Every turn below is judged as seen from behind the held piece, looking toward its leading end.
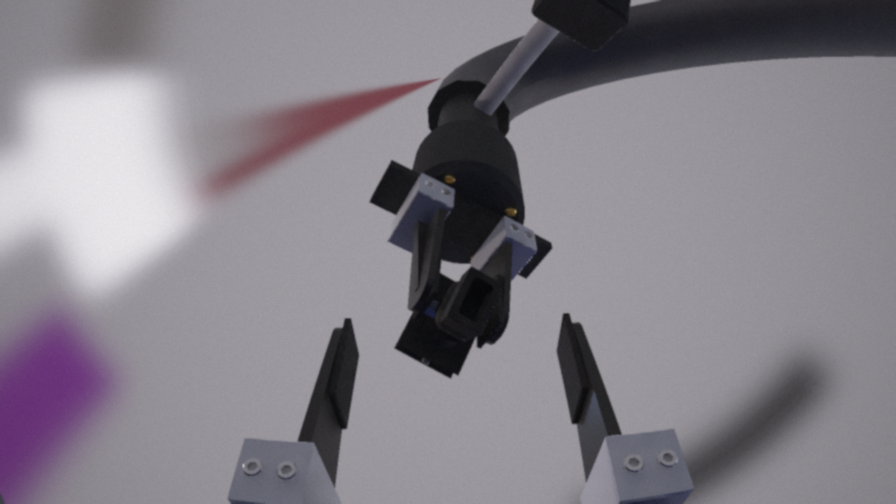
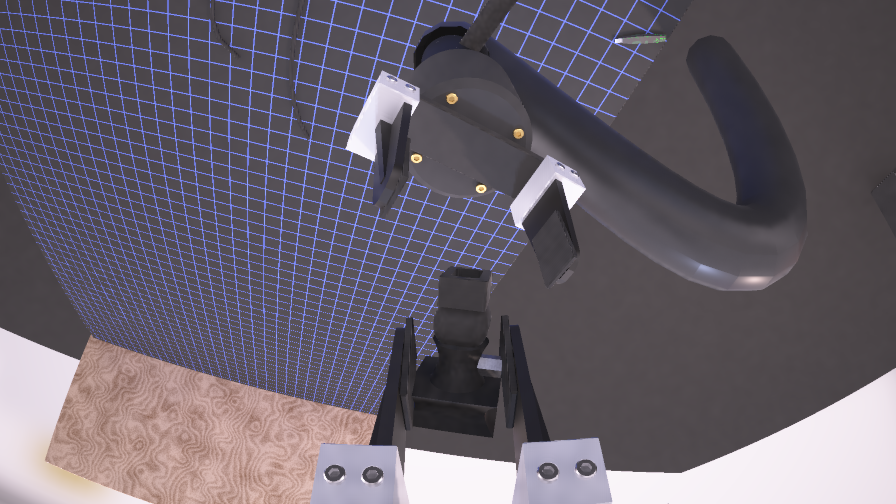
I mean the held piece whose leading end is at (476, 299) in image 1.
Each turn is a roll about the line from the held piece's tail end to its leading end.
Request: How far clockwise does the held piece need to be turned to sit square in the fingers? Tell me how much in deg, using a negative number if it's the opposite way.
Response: 8
